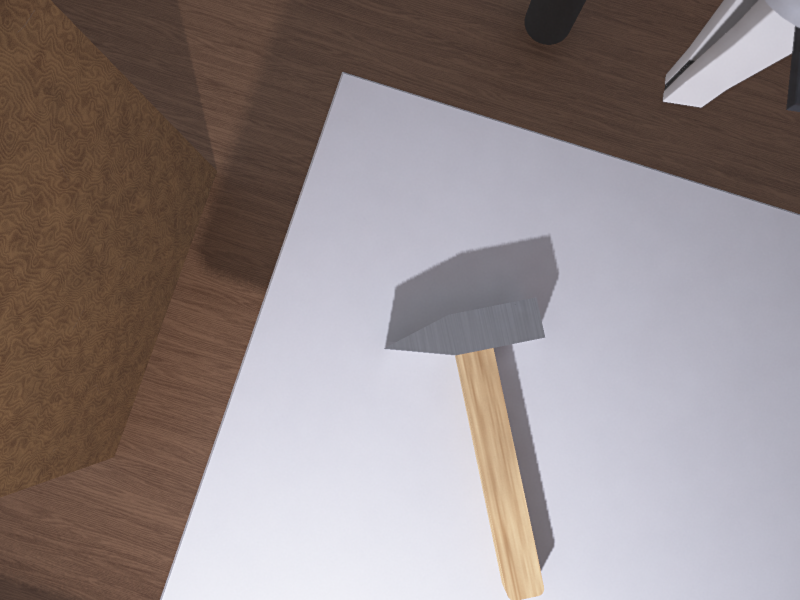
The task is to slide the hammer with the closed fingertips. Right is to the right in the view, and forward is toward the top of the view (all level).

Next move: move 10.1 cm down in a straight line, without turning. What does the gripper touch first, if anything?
Nothing
